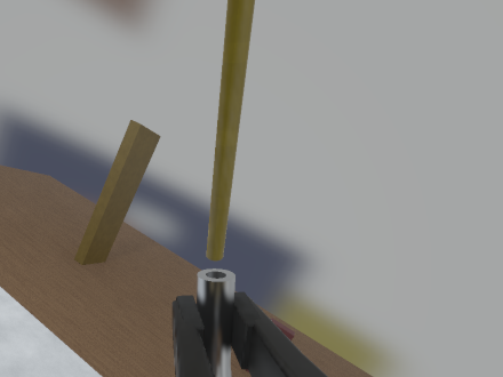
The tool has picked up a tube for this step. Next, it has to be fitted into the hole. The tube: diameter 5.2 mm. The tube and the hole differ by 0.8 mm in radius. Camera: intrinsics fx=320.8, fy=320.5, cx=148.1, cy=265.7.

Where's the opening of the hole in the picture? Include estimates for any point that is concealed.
(216, 274)

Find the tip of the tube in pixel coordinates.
(214, 255)

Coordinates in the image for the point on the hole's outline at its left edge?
(205, 274)

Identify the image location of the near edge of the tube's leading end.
(214, 260)

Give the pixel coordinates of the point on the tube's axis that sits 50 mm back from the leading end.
(234, 68)

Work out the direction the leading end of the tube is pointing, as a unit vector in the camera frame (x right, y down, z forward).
[0.04, 0.78, 0.62]

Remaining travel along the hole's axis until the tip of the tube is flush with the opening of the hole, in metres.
0.0076 m

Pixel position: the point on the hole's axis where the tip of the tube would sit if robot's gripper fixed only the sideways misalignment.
(216, 252)

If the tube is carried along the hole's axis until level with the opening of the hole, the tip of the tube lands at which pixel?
(213, 278)

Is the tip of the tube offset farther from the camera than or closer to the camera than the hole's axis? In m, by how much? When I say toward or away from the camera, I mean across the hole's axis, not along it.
closer, 0.0037 m

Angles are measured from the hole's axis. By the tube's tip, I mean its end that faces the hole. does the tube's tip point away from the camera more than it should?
yes

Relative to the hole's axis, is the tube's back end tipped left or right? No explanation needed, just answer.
right

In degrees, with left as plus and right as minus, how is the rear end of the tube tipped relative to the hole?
-3°
